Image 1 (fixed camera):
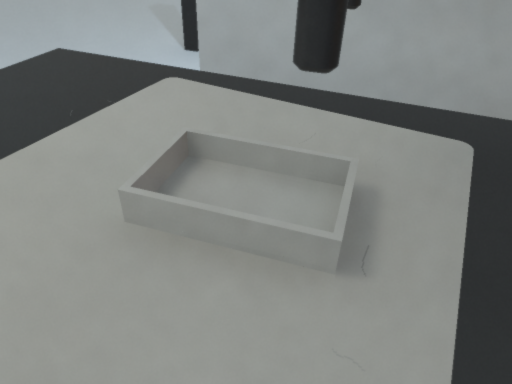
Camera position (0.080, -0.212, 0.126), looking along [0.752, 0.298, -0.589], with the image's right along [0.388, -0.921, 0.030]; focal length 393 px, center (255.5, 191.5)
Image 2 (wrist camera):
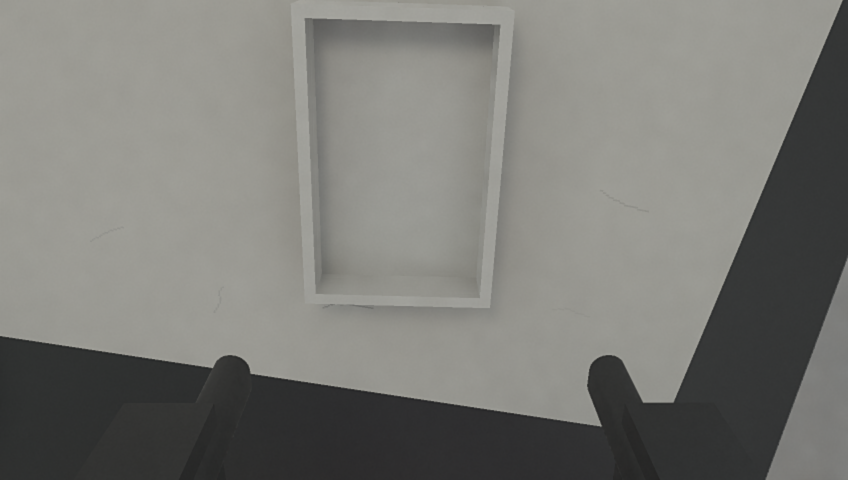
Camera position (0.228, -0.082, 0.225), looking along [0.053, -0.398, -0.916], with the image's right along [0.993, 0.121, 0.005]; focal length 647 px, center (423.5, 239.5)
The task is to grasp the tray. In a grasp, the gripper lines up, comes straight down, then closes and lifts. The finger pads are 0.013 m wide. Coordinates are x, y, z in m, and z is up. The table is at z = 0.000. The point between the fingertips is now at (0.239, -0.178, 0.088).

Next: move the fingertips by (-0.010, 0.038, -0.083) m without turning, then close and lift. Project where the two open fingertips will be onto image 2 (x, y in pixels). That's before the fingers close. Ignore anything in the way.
(282, 139) and (527, 140)

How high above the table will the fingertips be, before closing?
0.005 m

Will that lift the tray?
Yes.

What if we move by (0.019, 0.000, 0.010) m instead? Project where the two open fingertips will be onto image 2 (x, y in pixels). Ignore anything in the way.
(321, 404) and (672, 404)

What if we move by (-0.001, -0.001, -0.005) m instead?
(251, 365) and (575, 365)

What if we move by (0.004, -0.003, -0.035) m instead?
(294, 314) and (571, 314)

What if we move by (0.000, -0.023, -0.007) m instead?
(257, 426) and (562, 426)
